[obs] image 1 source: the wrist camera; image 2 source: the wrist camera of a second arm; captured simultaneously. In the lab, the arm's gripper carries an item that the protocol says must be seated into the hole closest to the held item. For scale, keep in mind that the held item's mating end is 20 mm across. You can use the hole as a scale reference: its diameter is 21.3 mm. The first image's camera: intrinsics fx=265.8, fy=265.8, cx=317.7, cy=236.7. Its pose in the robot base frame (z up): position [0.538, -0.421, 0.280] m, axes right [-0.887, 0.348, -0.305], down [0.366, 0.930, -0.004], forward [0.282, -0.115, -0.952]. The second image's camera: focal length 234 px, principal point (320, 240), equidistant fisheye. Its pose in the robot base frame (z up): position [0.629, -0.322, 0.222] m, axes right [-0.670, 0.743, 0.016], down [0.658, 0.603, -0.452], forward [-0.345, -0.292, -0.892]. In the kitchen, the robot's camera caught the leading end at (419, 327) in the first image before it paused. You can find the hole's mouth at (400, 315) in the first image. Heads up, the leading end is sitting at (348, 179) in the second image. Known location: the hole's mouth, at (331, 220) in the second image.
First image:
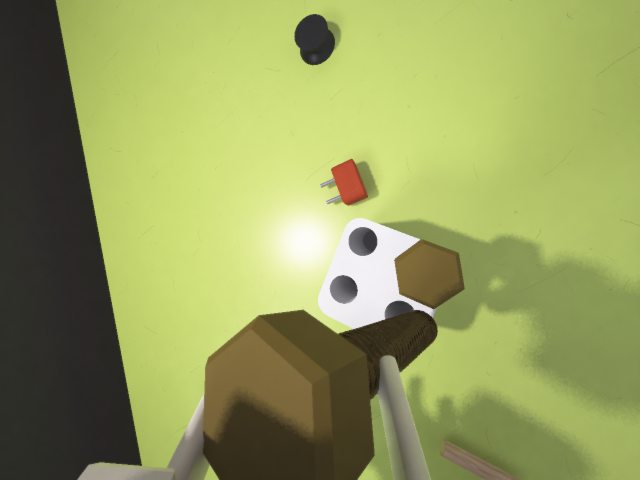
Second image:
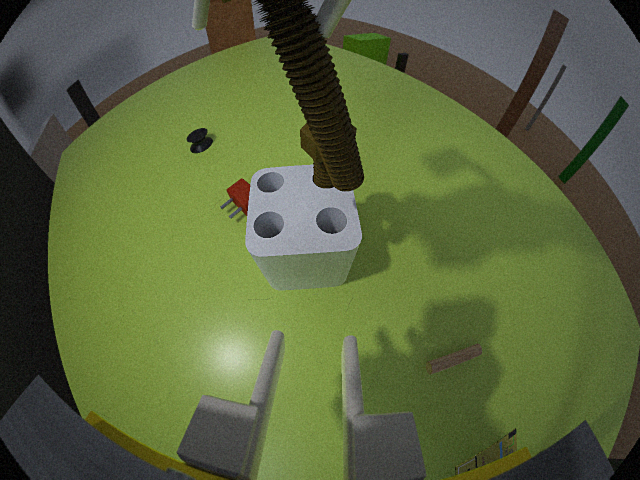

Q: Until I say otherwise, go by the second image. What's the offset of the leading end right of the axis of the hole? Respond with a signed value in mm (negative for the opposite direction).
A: 6.9
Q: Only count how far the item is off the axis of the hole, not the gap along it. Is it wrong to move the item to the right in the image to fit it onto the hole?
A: Yes
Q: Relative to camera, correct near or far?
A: Near
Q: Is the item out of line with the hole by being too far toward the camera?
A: No
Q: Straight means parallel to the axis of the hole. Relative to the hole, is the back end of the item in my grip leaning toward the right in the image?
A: No
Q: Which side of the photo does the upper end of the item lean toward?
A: The left.
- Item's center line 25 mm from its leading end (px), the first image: (407, 334)
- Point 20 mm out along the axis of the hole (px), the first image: (399, 324)
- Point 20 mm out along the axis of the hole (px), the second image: (333, 202)
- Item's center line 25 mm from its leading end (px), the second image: (338, 148)
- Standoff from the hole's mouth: 33.1 mm
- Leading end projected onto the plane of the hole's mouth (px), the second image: (342, 210)
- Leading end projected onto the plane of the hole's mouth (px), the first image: (416, 312)
